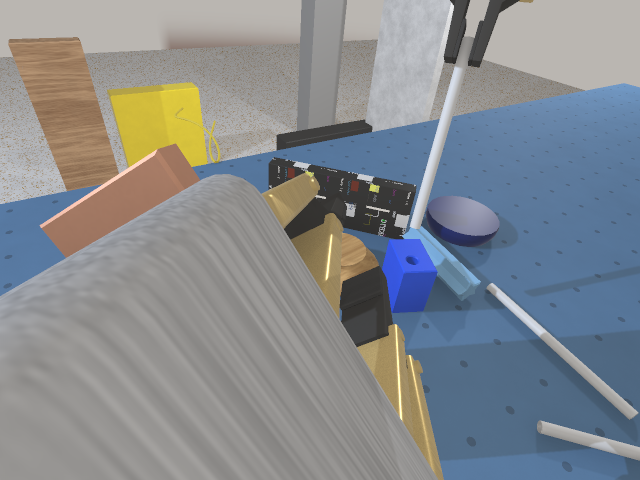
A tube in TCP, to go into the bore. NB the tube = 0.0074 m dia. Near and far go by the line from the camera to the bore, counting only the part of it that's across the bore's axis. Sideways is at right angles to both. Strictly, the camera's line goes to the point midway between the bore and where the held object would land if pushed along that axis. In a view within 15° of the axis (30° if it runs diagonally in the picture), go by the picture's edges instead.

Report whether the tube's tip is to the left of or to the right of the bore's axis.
left

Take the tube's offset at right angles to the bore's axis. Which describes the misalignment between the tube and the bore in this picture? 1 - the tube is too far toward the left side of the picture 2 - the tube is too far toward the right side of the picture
1

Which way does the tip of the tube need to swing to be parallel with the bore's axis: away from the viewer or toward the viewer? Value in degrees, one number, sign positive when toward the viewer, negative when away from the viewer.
-21.6

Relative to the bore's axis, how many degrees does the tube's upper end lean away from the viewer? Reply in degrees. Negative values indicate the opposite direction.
+21.6

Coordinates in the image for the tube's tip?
(414, 227)

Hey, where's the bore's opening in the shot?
(412, 260)

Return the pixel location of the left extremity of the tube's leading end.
(409, 226)

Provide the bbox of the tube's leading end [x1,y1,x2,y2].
[409, 225, 419, 229]

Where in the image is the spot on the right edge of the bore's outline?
(418, 261)

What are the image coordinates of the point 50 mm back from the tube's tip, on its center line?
(434, 159)

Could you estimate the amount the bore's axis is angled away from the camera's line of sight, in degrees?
51.0°

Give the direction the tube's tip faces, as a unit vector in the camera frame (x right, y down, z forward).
[-0.19, 0.94, 0.29]

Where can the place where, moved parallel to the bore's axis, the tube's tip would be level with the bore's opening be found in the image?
(405, 258)

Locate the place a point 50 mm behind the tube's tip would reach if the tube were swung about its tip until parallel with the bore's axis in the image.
(432, 165)
